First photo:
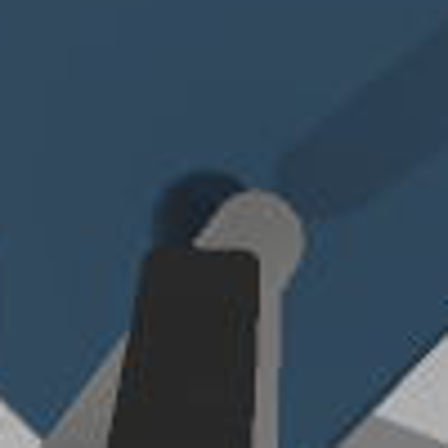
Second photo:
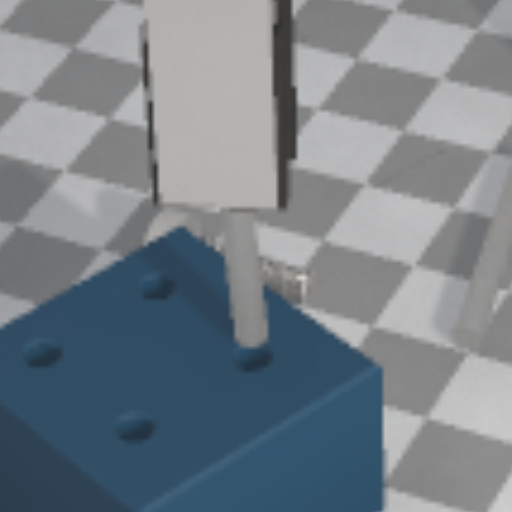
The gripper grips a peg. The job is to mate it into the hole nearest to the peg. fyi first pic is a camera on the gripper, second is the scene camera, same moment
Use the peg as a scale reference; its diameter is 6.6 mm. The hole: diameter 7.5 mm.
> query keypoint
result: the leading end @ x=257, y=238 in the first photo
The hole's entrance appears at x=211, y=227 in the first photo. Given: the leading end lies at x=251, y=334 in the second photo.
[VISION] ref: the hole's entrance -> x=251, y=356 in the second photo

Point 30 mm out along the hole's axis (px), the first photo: x=193, y=381
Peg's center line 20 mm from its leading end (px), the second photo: x=243, y=269
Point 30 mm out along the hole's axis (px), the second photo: x=245, y=239
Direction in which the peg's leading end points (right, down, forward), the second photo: [0.11, 0.62, 0.78]
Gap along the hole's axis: 3 mm
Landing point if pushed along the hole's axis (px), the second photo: x=252, y=345
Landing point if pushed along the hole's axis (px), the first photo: x=257, y=225

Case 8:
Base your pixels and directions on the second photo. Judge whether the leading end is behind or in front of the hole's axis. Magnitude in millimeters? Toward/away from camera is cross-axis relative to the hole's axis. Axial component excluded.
3 mm behind

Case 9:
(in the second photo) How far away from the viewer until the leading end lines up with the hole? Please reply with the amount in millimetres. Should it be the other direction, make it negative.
-3

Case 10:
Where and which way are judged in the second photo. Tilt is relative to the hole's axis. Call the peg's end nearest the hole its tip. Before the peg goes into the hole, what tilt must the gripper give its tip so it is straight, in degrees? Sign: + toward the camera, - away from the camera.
+10°

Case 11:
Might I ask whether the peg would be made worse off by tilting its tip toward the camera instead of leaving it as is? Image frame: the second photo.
No

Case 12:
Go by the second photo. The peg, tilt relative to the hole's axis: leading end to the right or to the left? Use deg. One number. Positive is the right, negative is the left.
2

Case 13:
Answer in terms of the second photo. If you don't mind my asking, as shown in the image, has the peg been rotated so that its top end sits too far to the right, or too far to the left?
Its top end sits 2° too far to the left.
